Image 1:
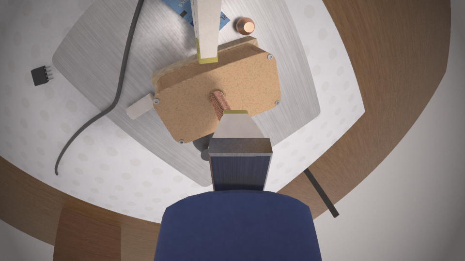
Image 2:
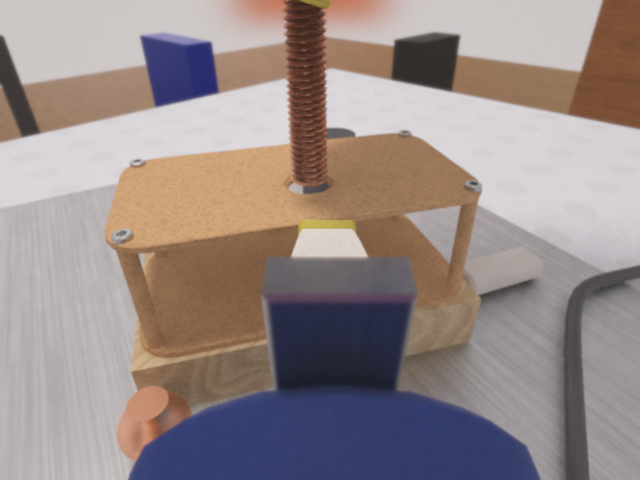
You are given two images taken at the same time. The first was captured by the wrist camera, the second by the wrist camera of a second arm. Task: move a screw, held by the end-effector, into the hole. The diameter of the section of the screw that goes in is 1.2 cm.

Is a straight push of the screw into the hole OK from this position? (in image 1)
Yes. It's lined up and straight, so guide it straight in.
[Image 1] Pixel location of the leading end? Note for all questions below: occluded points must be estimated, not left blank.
(216, 96)
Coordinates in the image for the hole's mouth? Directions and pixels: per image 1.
(216, 96)
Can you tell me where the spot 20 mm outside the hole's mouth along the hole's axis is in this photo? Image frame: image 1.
(222, 107)
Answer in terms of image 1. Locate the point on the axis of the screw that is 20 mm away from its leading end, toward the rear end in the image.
(222, 108)
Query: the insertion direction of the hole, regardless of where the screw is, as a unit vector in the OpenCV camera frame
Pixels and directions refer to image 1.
[-0.28, -0.60, 0.75]
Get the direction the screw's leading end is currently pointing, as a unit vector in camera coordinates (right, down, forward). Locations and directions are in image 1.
[-0.28, -0.60, 0.75]
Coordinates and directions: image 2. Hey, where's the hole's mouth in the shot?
(308, 182)
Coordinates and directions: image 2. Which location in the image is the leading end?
(309, 178)
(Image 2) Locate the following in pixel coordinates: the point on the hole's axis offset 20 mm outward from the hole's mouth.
(307, 121)
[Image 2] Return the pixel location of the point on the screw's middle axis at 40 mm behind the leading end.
(305, 44)
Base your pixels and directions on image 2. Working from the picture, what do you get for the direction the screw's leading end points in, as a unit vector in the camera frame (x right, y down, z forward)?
[0.01, 0.84, 0.55]
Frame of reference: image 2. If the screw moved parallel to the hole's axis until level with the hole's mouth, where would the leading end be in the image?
(309, 182)
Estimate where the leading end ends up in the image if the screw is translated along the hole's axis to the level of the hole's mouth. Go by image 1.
(216, 96)
